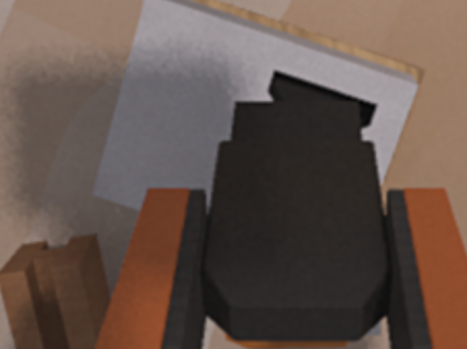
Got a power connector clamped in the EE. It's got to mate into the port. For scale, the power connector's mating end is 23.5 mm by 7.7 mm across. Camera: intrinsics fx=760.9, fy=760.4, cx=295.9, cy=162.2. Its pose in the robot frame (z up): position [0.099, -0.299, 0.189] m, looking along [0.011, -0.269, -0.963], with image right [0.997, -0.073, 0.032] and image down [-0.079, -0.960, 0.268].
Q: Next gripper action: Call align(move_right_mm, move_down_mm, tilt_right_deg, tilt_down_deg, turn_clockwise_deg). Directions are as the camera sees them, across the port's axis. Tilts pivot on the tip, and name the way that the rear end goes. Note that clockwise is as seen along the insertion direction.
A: align(3.7, 1.0, -4, -23, 17)
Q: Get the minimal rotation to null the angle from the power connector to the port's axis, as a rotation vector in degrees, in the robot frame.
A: [-23, -2, -2]
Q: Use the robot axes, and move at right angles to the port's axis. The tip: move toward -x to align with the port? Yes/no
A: No
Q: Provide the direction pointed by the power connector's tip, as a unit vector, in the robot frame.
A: [0.06, 0.35, -0.94]
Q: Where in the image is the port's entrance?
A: [320, 104]
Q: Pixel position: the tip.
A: [296, 117]
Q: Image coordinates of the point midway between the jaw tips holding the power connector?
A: [296, 229]
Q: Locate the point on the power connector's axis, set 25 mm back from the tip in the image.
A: [296, 198]
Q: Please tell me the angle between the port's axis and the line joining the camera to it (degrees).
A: 10
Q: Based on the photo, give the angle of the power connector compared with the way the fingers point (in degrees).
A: 0
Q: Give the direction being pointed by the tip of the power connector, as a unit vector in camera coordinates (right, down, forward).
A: [0.00, -0.59, 0.81]
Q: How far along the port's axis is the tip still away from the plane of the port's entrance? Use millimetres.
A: Can't tell exactly when looking along the axis: roughly 8 to 26 mm. A side view would settle it.
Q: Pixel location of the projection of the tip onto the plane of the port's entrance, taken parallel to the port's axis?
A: [303, 99]
